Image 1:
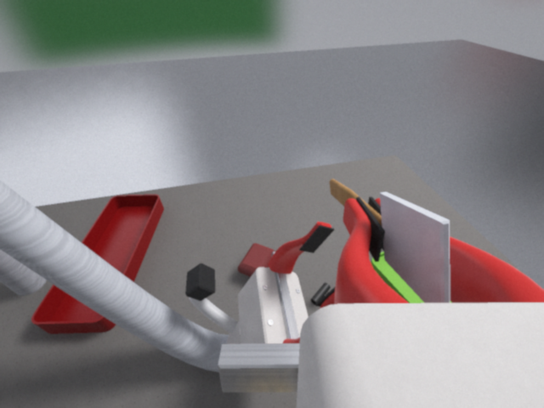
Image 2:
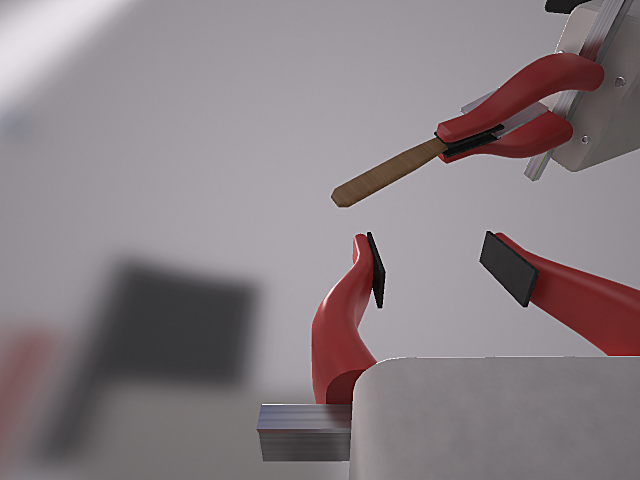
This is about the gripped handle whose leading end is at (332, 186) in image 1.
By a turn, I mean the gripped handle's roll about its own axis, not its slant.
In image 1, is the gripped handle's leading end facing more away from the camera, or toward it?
away
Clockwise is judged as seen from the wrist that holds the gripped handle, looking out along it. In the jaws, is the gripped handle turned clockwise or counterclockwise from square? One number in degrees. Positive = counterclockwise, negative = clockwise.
9
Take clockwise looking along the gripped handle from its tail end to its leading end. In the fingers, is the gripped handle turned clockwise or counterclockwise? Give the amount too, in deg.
counterclockwise, 9°
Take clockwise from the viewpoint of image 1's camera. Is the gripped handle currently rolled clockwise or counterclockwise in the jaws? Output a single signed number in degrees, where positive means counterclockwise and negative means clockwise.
9
